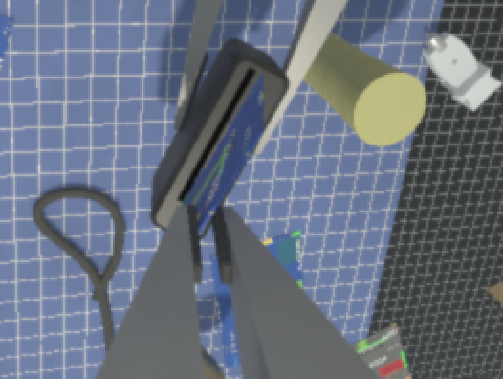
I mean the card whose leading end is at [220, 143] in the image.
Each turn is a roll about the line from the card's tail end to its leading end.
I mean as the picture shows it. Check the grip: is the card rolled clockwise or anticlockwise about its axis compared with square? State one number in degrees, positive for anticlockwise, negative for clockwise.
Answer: -29.5
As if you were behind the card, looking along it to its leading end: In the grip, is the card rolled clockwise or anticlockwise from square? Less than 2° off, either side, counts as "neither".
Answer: clockwise
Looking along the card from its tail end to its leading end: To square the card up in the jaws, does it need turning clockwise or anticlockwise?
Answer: anticlockwise
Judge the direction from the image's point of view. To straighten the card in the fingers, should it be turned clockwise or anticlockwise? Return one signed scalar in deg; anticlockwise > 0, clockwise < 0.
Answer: 29.5
